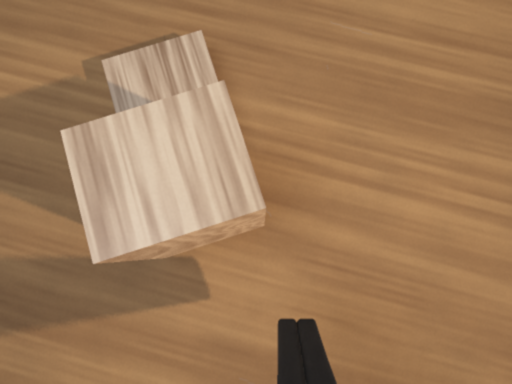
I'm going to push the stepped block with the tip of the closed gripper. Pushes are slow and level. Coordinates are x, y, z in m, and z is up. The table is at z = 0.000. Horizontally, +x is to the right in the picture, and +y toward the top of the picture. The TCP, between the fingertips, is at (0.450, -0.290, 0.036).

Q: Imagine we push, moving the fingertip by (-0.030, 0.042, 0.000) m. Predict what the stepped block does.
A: It slides along with almost no turn.

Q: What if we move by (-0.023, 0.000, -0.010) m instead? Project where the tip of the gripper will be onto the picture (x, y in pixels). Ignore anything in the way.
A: (221, 328)

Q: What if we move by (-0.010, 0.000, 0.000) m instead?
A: (261, 336)
